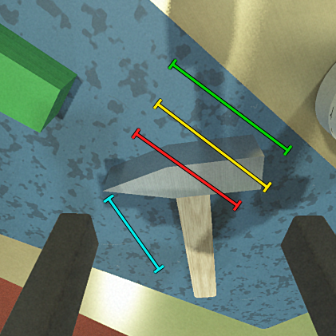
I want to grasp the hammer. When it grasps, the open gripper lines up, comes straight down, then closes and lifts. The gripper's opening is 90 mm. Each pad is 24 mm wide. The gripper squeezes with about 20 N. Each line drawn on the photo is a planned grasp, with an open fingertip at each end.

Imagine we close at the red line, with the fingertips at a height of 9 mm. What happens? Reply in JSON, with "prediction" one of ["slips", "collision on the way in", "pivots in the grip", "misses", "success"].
{"prediction": "success"}
